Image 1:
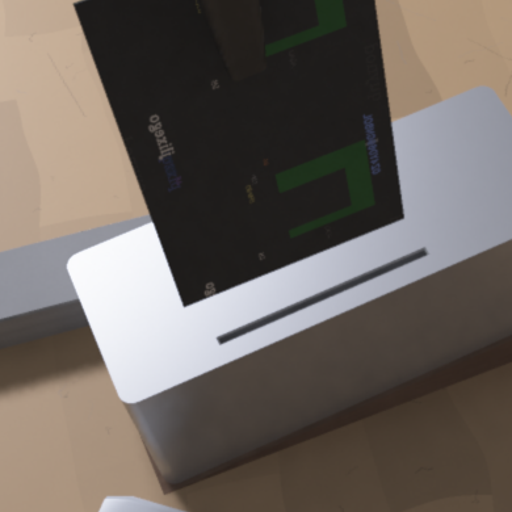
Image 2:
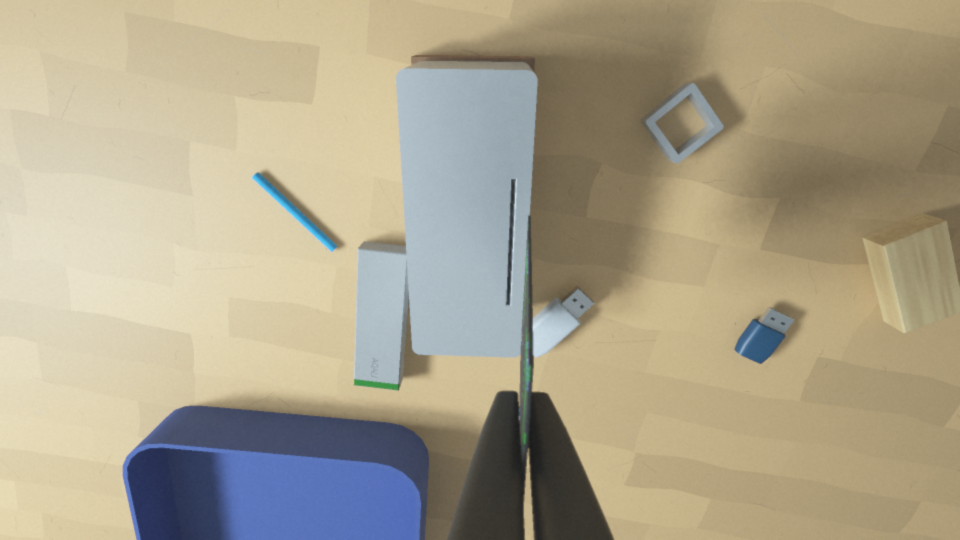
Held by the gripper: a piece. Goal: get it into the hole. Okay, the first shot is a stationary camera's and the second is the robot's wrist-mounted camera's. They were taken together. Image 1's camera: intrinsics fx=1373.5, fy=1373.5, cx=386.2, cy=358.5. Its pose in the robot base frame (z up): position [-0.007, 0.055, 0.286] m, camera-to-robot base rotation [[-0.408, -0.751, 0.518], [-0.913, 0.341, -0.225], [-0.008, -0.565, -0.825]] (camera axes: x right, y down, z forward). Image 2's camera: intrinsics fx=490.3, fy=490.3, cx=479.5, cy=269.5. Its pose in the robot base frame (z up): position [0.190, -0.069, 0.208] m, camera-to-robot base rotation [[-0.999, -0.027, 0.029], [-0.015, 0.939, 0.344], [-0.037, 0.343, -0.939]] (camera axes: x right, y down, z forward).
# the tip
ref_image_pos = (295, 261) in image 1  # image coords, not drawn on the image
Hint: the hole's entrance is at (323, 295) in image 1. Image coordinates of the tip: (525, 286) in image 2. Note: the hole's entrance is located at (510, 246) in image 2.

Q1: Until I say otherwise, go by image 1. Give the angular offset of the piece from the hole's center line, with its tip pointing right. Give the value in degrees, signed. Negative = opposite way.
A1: -1

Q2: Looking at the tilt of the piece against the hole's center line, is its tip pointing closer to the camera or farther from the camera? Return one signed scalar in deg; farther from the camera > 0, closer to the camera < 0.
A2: -3

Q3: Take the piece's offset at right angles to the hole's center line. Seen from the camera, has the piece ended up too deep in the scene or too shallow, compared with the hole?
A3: Too shallow

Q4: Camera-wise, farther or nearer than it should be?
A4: Nearer
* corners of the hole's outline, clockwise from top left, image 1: (220, 336), (422, 249), (425, 254), (223, 342)
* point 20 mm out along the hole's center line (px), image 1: (310, 246)
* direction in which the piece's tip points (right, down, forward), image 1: [0.10, 0.57, 0.81]
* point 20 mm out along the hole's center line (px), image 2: (511, 268)
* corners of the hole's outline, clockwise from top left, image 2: (511, 180), (515, 181), (510, 304), (506, 304)
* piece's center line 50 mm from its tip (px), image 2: (524, 369)
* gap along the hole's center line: 23.8 mm
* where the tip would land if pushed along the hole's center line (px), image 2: (522, 258)
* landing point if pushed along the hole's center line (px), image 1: (311, 319)

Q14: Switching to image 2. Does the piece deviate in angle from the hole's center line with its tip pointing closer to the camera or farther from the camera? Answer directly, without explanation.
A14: farther

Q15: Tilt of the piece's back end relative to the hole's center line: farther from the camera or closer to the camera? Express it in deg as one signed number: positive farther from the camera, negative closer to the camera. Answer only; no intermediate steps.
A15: -2
